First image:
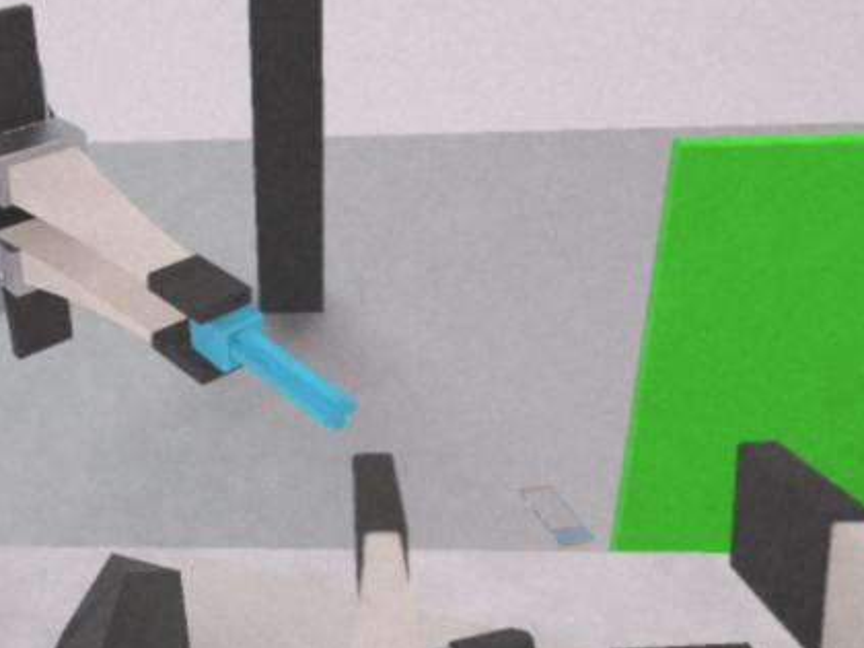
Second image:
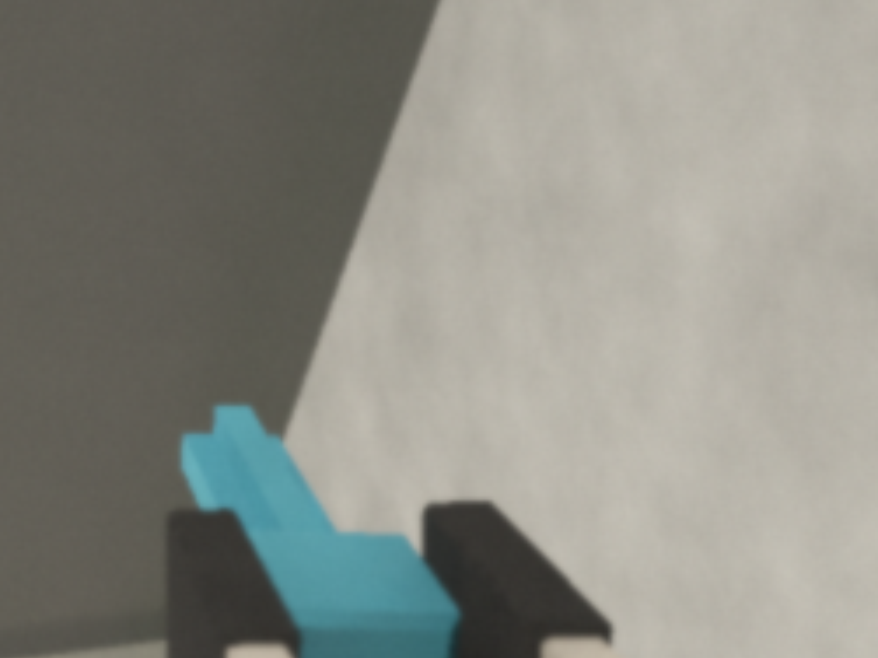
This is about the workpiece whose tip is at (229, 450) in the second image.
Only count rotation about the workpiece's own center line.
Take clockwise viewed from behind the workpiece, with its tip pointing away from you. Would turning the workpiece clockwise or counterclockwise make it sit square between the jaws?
Counterclockwise

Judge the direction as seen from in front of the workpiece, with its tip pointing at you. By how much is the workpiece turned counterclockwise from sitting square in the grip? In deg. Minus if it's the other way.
+3
